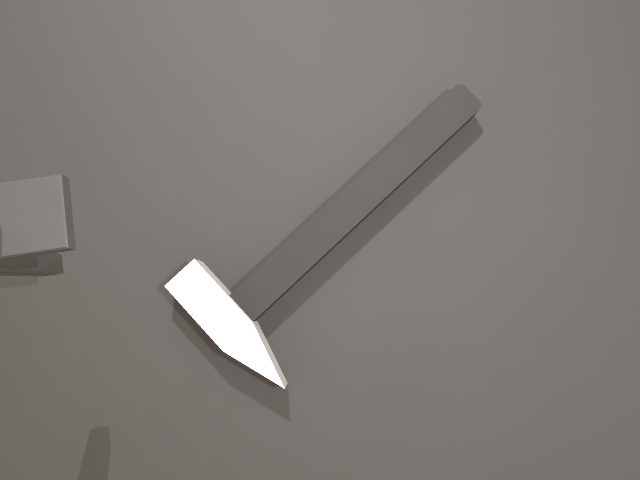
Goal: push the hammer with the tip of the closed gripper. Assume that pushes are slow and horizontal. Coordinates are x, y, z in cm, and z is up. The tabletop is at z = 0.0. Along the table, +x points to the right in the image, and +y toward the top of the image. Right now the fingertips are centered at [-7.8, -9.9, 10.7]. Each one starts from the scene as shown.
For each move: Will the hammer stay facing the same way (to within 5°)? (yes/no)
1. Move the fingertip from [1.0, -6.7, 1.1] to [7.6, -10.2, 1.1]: no
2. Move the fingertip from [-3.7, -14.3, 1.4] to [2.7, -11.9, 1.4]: no
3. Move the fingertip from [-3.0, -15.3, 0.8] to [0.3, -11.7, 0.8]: yes
